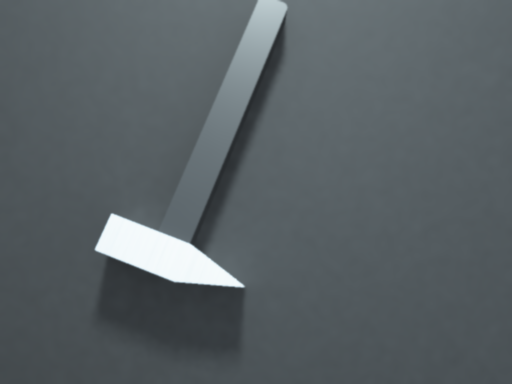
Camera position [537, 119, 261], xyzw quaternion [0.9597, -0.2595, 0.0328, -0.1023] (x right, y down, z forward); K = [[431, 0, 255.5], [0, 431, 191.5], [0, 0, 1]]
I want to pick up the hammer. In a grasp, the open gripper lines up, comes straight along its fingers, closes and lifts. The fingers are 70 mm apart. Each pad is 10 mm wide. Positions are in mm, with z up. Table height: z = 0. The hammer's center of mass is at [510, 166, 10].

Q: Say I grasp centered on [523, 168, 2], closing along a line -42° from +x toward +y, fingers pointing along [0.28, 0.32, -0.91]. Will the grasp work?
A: No
